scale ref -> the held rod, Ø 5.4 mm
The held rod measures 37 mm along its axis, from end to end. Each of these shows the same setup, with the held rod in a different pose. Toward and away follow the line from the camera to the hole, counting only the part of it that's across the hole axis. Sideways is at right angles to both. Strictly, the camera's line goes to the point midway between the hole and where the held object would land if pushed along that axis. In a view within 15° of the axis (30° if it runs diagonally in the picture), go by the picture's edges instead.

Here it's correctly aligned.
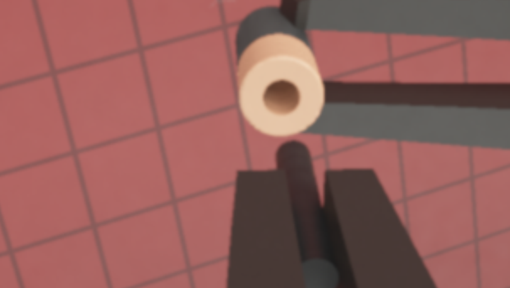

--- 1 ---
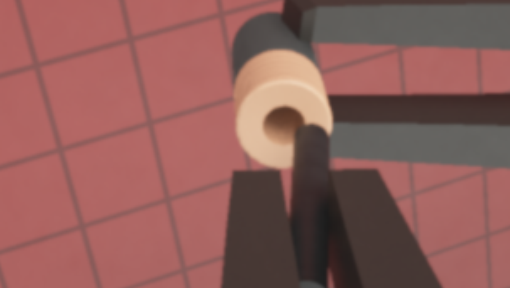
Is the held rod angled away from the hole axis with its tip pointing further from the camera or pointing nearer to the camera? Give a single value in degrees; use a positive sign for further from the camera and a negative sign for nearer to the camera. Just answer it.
-6
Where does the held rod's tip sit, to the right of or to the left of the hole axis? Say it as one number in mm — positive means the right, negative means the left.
4
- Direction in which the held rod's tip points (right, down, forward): [0.06, -0.53, 0.85]

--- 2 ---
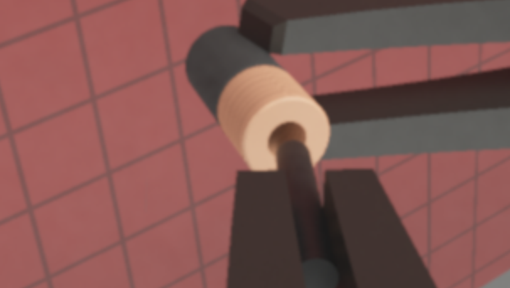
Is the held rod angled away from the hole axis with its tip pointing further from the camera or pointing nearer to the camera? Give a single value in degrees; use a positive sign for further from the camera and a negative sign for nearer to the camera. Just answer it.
14
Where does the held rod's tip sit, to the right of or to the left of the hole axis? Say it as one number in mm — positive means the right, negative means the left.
-1
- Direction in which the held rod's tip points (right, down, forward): [-0.05, -0.39, 0.92]

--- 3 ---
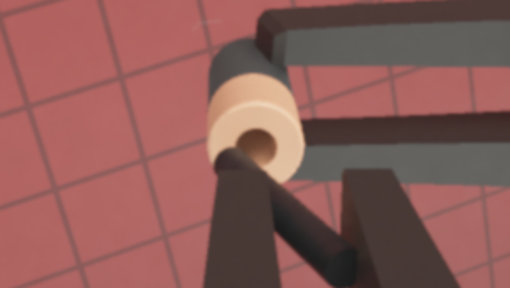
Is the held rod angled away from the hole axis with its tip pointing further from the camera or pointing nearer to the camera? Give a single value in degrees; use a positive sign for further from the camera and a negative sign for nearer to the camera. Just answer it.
0
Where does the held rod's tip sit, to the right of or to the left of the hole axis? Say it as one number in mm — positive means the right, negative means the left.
-4
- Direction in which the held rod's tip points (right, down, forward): [-0.40, -0.33, 0.85]
